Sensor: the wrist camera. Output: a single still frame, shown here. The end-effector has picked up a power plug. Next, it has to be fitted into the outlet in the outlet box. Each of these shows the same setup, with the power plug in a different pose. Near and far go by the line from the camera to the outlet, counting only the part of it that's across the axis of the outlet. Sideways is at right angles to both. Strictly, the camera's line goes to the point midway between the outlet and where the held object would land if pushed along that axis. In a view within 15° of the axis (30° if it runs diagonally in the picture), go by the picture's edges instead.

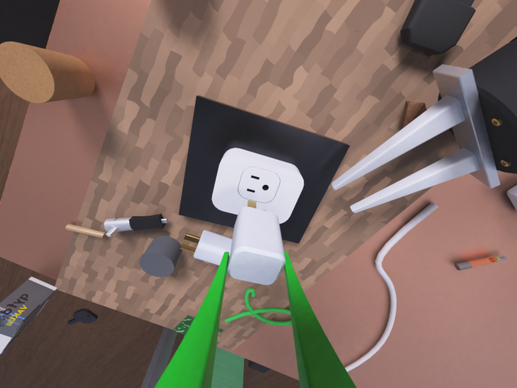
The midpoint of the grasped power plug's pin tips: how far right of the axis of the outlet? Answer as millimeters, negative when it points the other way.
-2.3

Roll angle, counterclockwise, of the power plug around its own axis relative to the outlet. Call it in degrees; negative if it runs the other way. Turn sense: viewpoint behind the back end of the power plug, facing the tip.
0

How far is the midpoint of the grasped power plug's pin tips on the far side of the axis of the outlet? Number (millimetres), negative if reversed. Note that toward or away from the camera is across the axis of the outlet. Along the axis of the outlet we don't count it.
8.1
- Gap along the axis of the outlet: 25.3 mm

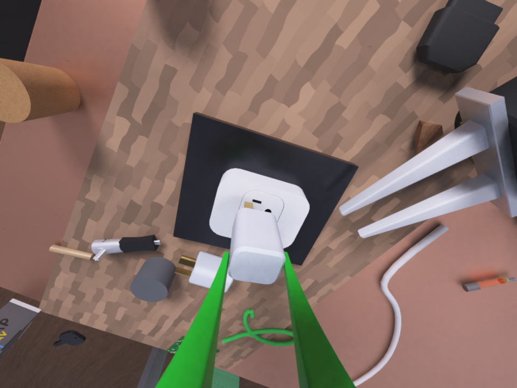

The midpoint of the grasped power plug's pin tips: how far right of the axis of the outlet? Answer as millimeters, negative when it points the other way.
-5.9

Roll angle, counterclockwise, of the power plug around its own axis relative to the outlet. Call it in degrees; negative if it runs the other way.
2

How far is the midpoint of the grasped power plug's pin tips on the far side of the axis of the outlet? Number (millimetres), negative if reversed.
-2.0
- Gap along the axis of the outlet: 4.5 mm

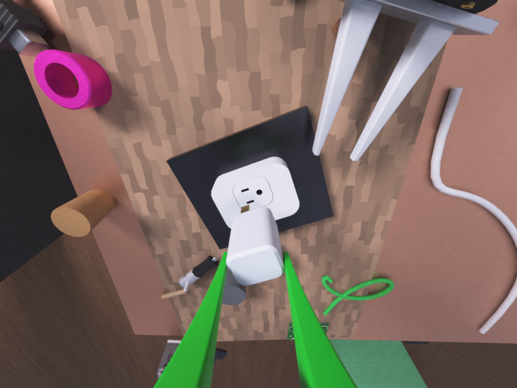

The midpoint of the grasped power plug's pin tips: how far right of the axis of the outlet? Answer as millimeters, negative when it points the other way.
1.9

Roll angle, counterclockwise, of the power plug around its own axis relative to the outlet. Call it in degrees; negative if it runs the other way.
0

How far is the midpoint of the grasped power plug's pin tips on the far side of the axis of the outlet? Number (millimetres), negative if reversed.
-1.9
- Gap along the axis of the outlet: 30.0 mm

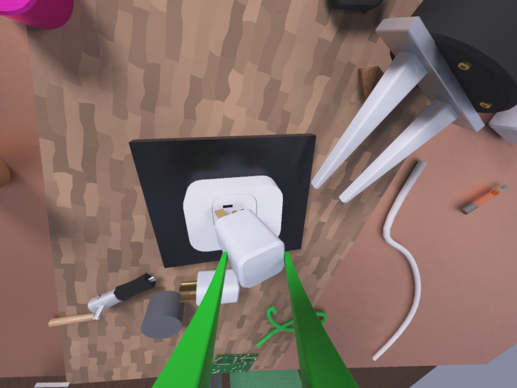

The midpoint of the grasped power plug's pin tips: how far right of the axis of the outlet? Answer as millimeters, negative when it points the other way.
-6.4

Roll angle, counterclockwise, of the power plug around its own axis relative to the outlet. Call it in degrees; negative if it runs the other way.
5

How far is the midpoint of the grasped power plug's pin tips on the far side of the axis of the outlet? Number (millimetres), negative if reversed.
-0.7
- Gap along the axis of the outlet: 2.4 mm

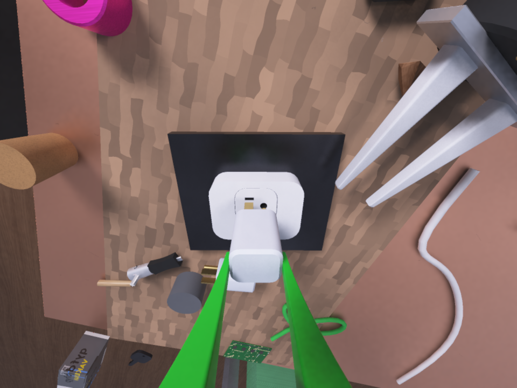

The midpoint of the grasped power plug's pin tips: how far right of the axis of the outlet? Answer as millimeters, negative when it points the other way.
0.0

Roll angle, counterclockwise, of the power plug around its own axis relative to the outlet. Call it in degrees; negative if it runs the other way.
0

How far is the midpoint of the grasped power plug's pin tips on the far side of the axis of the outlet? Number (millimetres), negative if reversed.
0.0
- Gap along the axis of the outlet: 6.2 mm

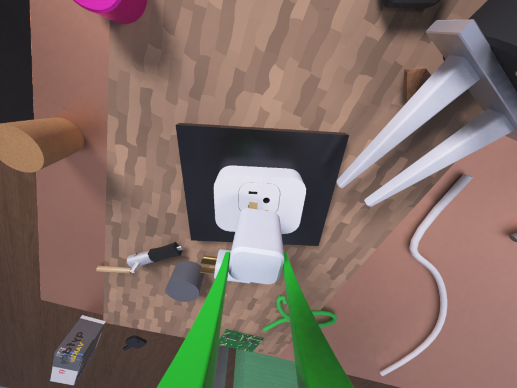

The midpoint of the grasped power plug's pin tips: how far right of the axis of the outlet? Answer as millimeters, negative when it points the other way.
-0.2

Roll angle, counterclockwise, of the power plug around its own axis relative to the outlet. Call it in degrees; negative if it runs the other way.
-6

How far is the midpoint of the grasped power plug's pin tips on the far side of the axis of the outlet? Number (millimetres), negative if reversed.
2.2
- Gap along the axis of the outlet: 12.5 mm

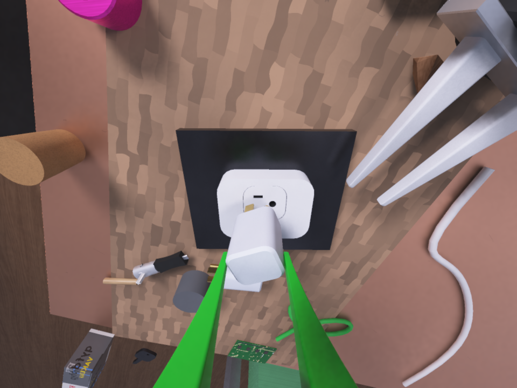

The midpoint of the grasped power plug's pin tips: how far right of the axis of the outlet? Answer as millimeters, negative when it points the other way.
-4.1

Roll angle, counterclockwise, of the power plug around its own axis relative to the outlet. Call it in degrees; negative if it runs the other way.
23

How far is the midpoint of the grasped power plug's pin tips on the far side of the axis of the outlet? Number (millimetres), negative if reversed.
2.3
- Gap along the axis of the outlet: 4.7 mm

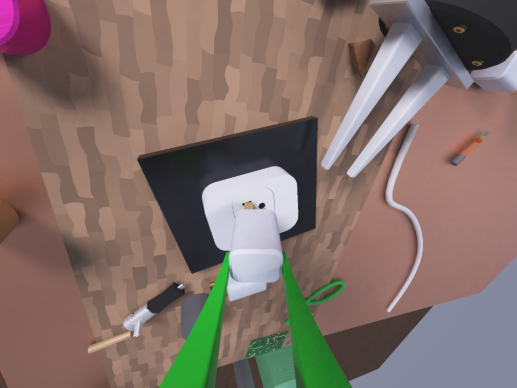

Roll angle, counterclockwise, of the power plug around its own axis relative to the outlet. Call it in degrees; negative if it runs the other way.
-9

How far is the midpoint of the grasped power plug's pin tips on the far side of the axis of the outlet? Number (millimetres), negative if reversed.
0.1
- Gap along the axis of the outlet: 2.8 mm
